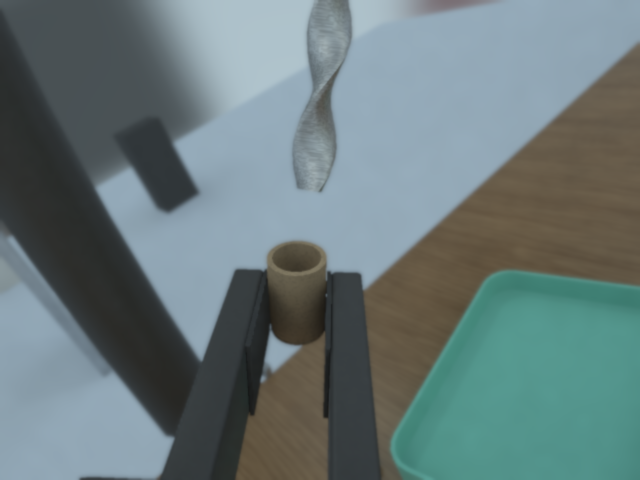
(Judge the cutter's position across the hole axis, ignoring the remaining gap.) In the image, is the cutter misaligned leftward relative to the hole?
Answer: No
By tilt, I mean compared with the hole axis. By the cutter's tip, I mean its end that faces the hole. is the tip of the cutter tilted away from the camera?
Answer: no
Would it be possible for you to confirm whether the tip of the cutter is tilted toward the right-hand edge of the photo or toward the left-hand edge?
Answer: It is tilted toward the left-hand edge.
